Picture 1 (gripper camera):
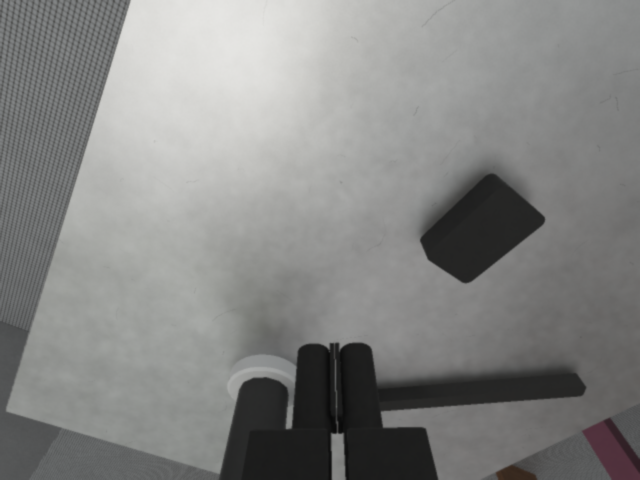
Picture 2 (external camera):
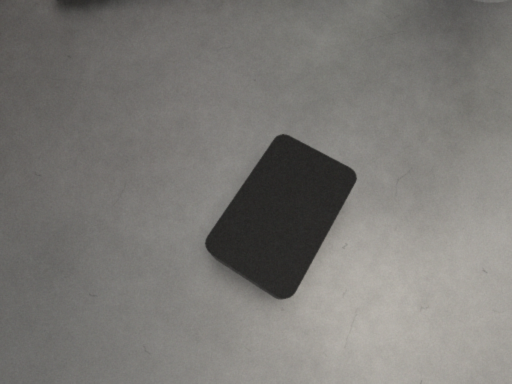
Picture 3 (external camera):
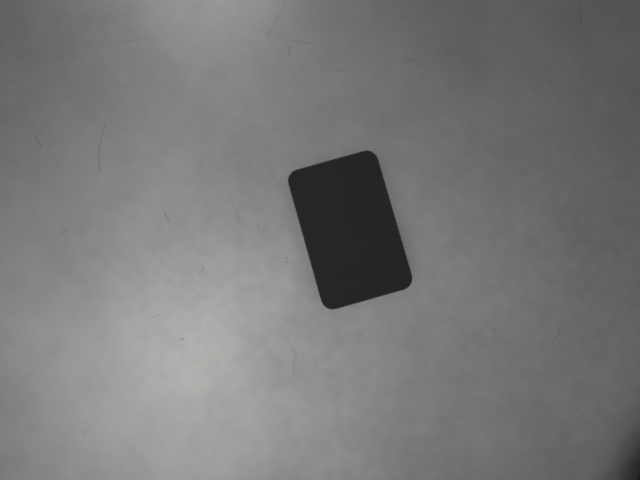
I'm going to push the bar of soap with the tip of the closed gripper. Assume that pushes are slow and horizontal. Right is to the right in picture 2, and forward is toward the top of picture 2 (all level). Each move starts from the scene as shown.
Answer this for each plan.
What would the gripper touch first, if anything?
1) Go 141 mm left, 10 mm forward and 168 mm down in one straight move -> The bar of soap
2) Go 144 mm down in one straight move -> Nothing
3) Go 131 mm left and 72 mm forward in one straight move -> Nothing
